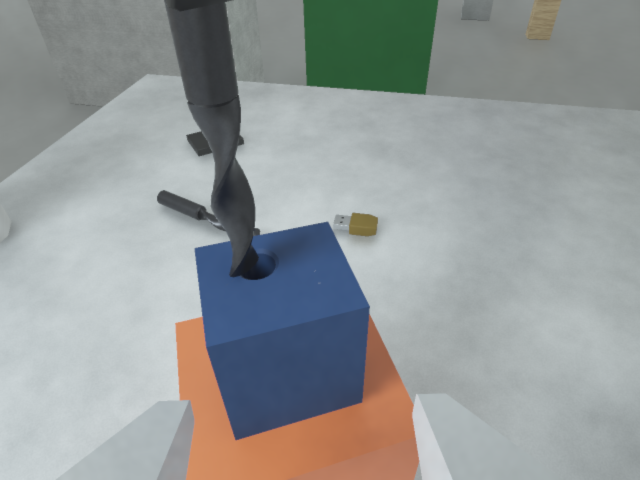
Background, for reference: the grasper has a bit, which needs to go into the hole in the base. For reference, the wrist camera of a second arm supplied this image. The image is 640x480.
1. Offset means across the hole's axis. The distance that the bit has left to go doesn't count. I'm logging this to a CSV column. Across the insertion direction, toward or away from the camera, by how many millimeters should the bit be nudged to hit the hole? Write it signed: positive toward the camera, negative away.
-1.8

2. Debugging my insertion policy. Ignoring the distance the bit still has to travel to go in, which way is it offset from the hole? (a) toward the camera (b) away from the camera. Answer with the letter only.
a

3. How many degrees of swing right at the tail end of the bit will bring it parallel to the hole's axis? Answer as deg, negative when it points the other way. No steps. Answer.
0.0

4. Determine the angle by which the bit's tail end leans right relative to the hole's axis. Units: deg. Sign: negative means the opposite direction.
0.0
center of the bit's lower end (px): [244, 265]
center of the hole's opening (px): [256, 263]
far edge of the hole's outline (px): [253, 251]
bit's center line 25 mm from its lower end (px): [231, 198]
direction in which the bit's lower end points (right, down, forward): [0.00, 0.76, 0.65]
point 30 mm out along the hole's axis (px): [243, 182]
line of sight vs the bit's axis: 46.6°
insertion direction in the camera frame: [0.00, 0.76, 0.65]
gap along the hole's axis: 1.8 mm
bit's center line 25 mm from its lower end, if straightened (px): [231, 198]
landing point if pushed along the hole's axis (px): [245, 269]
